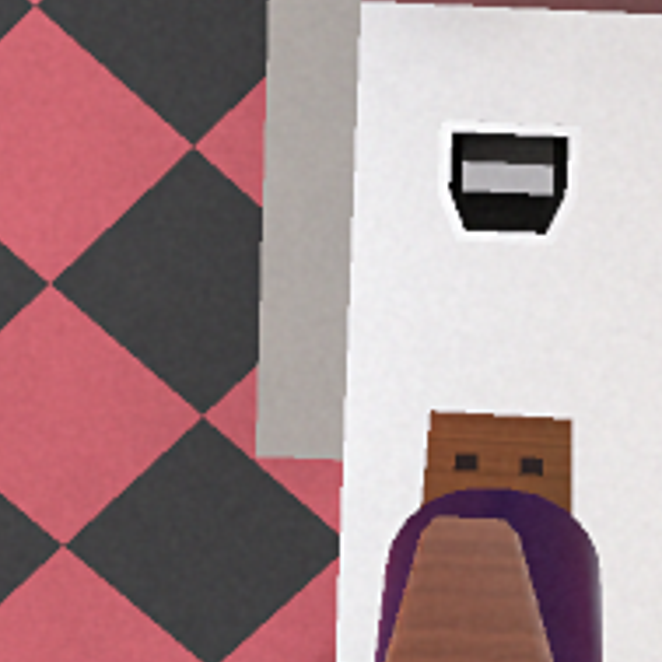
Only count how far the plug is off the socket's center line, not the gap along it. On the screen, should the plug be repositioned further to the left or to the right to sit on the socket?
It should be repositioned further to the right.
